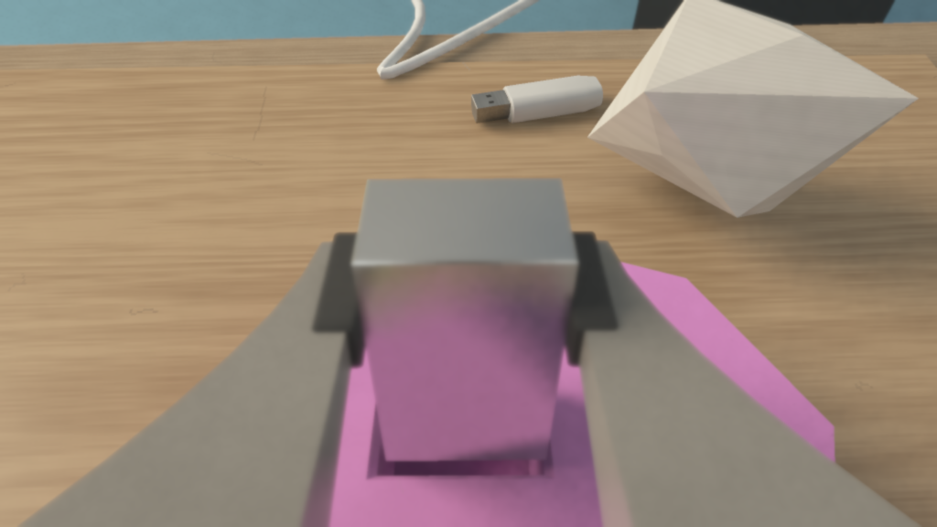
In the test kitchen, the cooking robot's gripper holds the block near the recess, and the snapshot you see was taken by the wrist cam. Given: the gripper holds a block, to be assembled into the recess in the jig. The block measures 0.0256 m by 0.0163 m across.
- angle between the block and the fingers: 88°

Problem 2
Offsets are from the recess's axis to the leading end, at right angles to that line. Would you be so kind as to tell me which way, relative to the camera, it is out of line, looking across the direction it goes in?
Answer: Toward the camera

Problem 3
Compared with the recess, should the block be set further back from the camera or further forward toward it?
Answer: Further back
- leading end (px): (465, 417)
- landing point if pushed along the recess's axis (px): (465, 427)
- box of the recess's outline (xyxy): [375, 380, 545, 471]
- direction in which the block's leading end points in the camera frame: [0.00, 0.73, 0.69]
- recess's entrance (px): (460, 423)

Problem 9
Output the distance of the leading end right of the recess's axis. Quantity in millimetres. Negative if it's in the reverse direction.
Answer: 0.9

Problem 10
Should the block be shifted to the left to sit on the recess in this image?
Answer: Yes
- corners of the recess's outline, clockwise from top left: (385, 381), (535, 380), (545, 470), (375, 471)

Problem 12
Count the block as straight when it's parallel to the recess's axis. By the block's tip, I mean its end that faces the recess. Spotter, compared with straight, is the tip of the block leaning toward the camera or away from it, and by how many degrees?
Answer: Away from the camera, 2°
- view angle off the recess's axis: 34°
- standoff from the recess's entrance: 3.0 mm
